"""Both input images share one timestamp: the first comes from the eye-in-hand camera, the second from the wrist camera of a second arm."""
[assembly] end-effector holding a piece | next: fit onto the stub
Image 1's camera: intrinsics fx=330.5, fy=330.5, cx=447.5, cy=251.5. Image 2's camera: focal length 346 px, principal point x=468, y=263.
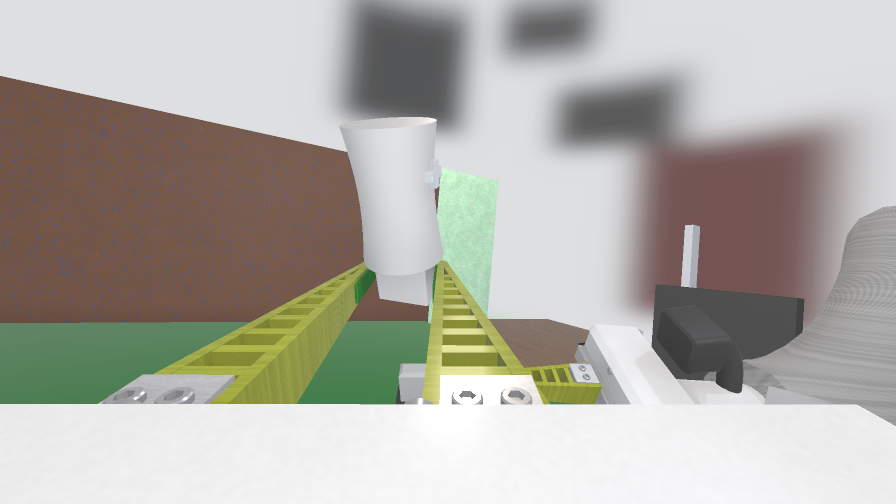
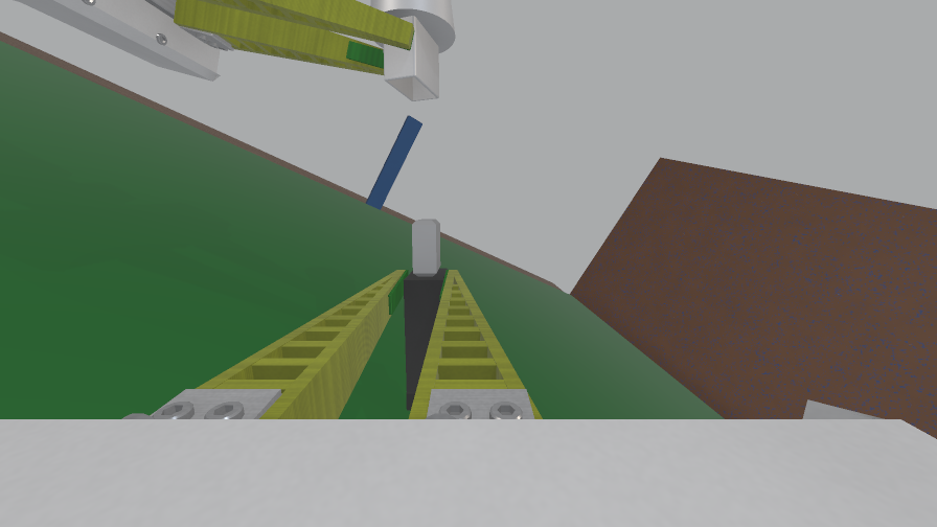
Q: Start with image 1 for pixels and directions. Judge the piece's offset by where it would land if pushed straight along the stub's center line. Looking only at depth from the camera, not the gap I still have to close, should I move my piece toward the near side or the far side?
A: Toward the far side.
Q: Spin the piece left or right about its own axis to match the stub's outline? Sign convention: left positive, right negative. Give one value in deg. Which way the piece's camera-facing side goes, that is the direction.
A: -18
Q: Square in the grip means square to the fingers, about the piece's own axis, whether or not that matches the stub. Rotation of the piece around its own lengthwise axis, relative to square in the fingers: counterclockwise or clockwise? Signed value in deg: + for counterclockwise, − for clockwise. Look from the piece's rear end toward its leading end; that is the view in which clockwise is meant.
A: -18
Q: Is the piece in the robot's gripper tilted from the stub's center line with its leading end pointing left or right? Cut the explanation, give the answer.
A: right
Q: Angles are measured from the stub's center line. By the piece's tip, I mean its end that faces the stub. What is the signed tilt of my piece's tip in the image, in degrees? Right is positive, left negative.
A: 3°
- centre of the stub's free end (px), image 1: x=417, y=368
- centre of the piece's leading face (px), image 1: x=408, y=294
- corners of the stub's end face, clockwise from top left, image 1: x=403, y=363, x=432, y=363, x=432, y=372, x=402, y=372
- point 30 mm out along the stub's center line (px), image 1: x=415, y=330
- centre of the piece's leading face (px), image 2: x=413, y=89
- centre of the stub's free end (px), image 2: x=426, y=219
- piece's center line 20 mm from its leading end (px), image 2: x=412, y=44
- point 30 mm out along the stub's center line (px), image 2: x=425, y=155
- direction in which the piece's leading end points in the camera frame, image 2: [0.00, 0.99, 0.10]
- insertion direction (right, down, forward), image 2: [0.00, 0.99, 0.15]
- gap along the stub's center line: 5.96 cm
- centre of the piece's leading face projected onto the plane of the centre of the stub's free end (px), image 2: x=416, y=219
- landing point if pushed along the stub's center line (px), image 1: x=413, y=374
